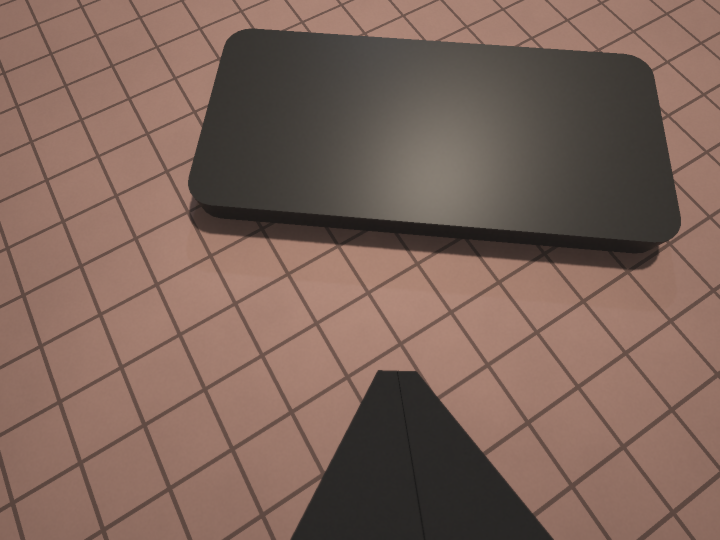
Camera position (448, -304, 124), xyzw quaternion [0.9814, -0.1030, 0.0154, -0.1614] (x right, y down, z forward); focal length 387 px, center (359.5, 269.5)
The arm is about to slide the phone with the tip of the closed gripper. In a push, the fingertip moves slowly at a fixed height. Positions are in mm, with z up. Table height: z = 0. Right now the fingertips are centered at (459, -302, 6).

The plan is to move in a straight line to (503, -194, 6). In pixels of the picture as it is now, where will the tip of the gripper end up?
(439, 76)

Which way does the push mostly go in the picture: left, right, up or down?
up

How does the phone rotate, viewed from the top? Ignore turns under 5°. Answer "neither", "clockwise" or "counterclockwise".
neither
